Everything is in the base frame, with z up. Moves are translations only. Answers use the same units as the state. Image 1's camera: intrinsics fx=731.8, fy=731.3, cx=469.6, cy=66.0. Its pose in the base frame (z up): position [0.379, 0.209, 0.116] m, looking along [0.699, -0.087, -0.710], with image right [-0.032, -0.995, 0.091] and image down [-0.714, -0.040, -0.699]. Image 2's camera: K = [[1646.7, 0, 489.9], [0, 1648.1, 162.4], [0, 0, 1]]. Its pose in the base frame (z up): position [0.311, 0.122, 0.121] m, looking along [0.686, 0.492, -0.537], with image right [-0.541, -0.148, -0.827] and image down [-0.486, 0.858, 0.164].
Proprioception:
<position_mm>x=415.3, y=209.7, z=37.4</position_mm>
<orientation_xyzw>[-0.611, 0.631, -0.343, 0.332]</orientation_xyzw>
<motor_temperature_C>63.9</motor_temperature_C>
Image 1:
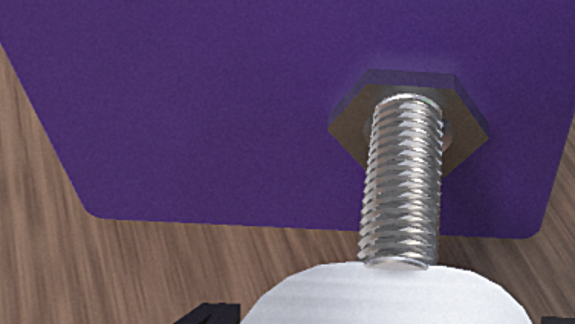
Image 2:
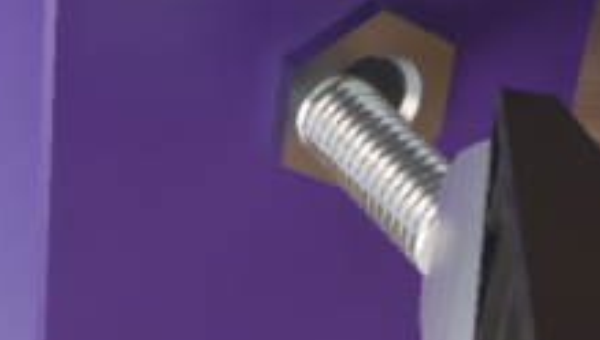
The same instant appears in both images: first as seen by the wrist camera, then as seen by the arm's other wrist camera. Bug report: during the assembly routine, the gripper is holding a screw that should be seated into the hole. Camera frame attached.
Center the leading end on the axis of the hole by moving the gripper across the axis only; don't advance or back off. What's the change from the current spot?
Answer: x=0.0, y=-0.1, z=-4.4

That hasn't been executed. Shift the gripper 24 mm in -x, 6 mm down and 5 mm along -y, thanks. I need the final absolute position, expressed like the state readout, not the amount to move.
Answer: x=391.3, y=204.7, z=31.4
